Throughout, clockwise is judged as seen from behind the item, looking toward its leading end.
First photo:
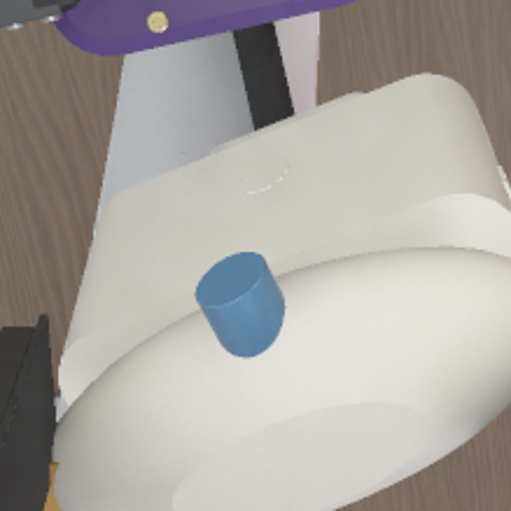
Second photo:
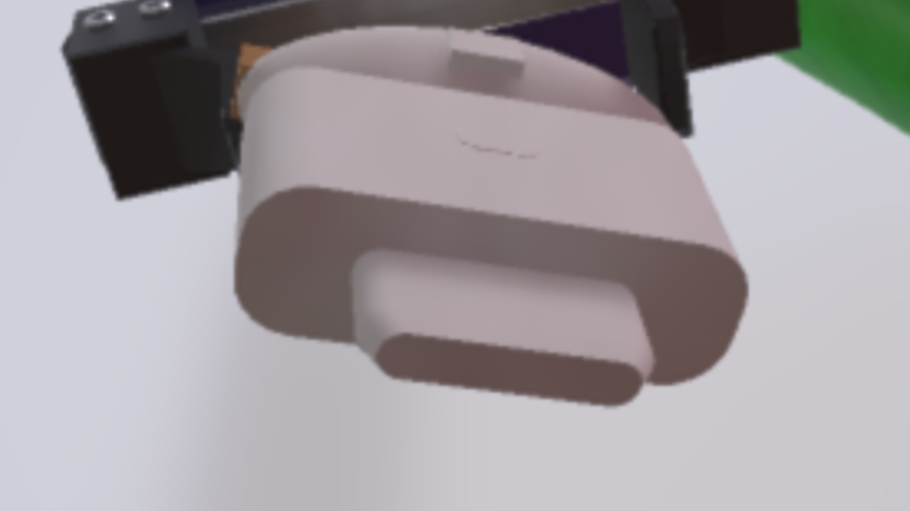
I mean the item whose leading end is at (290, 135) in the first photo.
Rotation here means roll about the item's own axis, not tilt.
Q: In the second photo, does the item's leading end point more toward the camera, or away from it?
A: toward
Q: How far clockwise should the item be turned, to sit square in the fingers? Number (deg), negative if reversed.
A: +23
